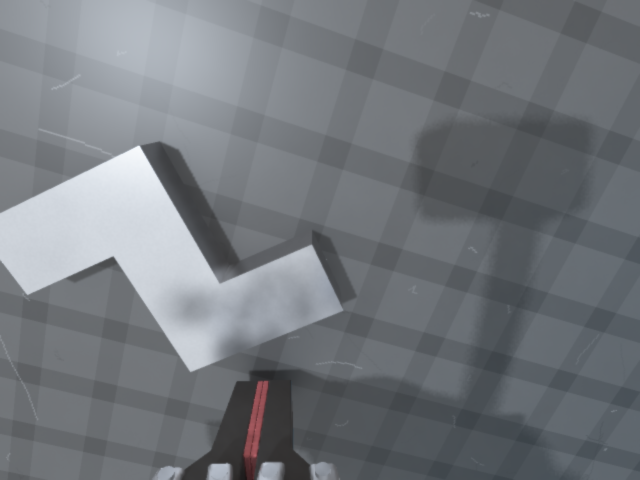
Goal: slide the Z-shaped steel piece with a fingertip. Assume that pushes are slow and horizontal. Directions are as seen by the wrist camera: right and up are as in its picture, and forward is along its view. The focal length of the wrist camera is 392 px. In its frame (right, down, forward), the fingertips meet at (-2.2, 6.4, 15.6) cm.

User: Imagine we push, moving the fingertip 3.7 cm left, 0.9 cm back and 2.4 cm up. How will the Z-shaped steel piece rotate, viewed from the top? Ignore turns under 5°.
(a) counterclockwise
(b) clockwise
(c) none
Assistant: b

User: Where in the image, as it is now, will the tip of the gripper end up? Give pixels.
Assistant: (163, 345)

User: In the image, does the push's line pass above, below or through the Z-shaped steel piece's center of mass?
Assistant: Below it

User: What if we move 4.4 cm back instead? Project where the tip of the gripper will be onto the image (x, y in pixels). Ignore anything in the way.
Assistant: (243, 464)

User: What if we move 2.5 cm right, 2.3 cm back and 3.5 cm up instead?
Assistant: (330, 324)

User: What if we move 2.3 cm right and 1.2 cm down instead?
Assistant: (323, 431)
